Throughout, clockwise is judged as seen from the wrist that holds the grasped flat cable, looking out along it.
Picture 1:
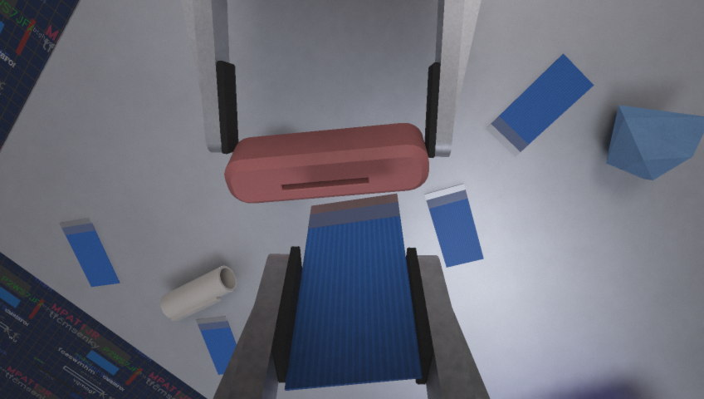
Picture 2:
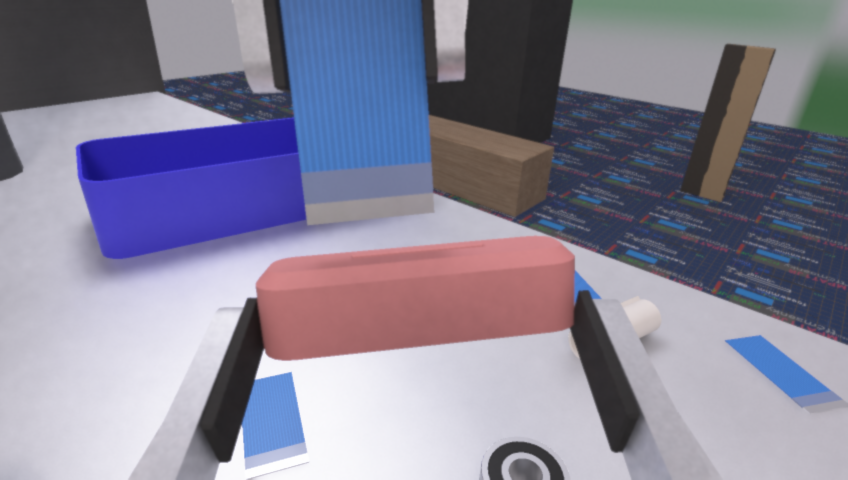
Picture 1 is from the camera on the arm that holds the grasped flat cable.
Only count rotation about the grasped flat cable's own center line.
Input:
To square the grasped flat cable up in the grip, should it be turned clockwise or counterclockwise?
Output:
clockwise
